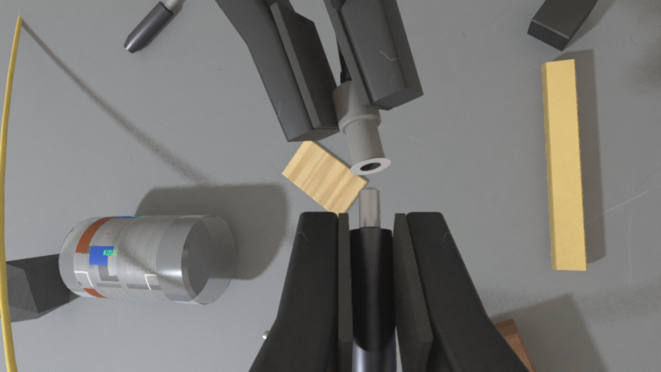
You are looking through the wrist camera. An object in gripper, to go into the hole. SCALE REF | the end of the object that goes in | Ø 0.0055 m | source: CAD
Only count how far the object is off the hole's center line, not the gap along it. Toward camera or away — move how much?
2.4 mm away from the camera.
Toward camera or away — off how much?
2.4 mm toward the camera.
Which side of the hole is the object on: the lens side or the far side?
the lens side
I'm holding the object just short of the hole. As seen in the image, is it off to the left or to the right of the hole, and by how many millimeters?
To the left, 1.7 mm
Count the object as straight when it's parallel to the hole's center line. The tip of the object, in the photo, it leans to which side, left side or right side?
right
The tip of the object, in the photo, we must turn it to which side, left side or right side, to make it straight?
left
